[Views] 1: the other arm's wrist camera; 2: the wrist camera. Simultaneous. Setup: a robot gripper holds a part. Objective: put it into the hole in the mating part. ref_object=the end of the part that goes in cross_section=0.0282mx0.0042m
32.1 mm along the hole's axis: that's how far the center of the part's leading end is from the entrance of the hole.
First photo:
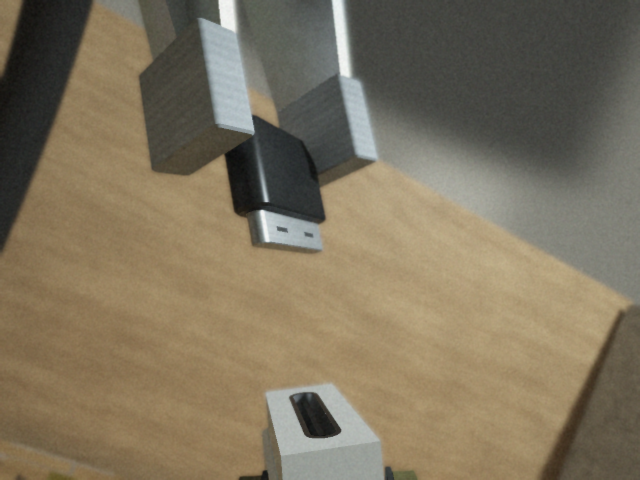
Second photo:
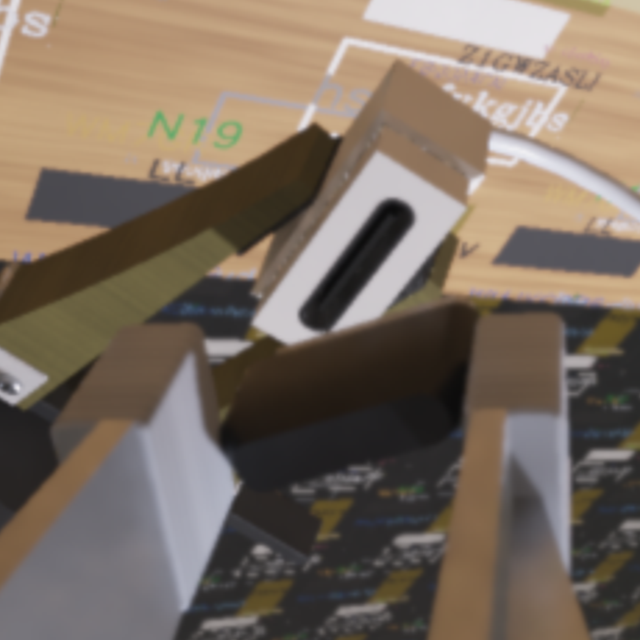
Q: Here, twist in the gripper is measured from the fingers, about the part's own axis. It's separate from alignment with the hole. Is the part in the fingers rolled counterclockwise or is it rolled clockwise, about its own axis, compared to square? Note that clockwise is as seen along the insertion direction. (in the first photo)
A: Counterclockwise
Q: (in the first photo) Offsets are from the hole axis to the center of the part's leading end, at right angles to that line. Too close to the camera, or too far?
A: Too far.
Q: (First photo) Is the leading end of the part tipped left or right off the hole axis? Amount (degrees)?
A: Right, 6°
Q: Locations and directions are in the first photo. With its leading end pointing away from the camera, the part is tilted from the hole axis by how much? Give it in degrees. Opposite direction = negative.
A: -9
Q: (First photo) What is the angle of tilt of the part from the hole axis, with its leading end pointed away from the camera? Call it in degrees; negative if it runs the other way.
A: -9
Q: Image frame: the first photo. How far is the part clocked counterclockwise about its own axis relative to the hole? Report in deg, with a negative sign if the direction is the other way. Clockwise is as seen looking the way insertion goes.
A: -35
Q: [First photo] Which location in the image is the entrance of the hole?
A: (312, 411)
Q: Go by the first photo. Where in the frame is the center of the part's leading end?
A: (291, 249)
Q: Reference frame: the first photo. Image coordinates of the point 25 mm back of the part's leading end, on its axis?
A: (271, 146)
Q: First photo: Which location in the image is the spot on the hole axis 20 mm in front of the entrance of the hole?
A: (303, 308)
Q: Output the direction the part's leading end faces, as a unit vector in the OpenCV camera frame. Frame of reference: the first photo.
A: [0.19, 0.96, -0.19]
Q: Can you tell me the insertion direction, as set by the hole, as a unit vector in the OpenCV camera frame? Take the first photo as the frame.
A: [0.08, 1.00, -0.04]
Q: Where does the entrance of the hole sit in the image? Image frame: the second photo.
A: (355, 268)
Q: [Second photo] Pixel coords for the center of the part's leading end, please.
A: (373, 333)
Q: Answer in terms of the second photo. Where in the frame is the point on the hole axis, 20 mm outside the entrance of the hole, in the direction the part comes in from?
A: (333, 345)
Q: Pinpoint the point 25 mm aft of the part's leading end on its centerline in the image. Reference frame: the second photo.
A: (345, 430)
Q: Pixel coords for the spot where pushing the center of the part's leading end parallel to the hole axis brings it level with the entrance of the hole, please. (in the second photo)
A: (404, 205)
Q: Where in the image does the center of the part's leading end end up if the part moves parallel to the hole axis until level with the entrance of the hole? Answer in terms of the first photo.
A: (302, 393)
